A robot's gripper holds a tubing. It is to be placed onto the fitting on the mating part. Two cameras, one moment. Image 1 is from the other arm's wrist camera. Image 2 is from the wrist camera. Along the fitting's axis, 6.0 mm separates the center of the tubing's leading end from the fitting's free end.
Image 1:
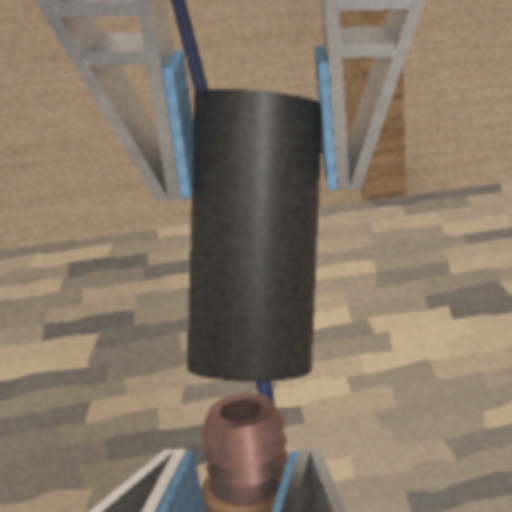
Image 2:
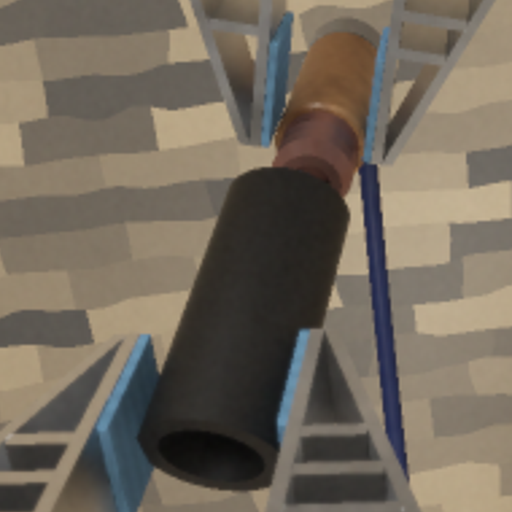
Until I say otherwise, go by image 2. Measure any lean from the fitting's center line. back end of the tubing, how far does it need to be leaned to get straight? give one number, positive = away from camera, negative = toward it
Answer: -21.0°
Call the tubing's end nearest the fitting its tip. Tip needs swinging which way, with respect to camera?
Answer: Away from the camera.
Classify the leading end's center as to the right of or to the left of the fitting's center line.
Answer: Left
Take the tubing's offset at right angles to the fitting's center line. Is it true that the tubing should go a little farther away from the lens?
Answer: No
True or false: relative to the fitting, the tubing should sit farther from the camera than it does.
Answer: False
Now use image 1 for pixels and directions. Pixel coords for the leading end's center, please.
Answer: (250, 370)
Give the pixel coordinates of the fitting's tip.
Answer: (241, 409)
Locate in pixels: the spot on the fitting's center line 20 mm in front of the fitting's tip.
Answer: (224, 282)
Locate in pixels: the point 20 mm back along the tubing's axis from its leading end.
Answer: (255, 227)
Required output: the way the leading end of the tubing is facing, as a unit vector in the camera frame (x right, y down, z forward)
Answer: [-0.06, 0.99, 0.09]
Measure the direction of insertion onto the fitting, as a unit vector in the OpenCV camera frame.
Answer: [0.00, 0.90, 0.44]
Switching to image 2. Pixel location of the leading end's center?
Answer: (289, 207)
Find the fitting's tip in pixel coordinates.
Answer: (309, 183)
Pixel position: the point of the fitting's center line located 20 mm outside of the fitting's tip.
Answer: (286, 259)
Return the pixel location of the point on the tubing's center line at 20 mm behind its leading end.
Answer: (251, 328)
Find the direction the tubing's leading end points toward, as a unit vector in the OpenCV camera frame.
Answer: [0.09, -0.73, 0.68]
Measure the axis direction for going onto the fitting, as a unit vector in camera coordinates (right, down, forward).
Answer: [-0.03, -0.45, 0.89]
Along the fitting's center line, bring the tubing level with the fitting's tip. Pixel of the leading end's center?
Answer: (296, 186)
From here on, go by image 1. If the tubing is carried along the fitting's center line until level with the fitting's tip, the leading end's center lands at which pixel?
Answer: (254, 407)
